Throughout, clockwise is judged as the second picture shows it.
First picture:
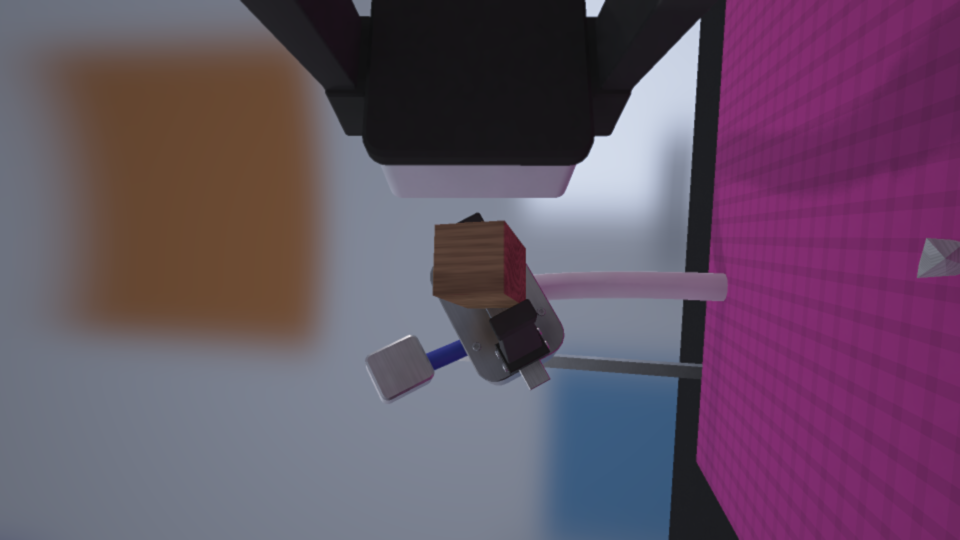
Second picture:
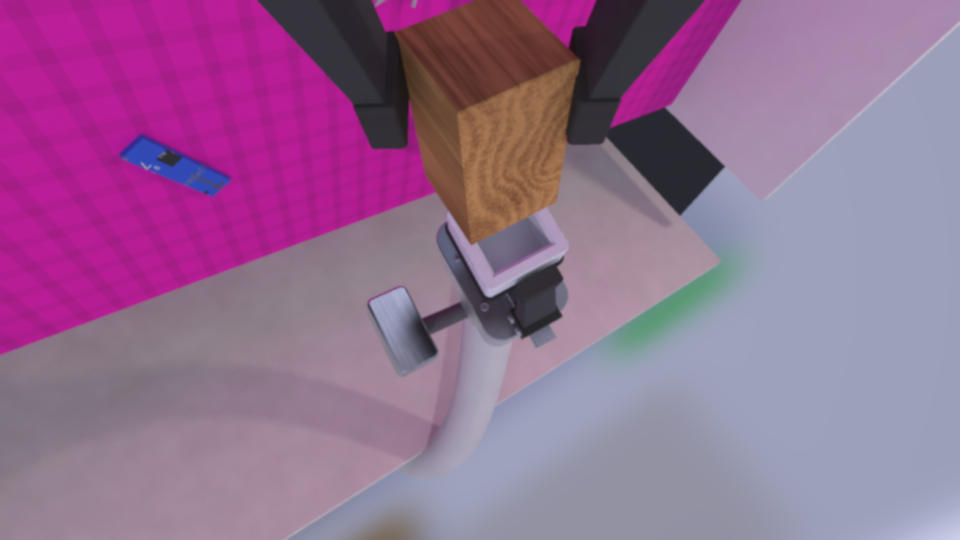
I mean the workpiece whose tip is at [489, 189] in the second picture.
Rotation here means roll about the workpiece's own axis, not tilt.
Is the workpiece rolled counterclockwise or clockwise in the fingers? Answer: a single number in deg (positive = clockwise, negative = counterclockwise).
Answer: -29.3
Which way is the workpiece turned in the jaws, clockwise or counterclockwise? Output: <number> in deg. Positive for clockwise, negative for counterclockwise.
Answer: -29.3
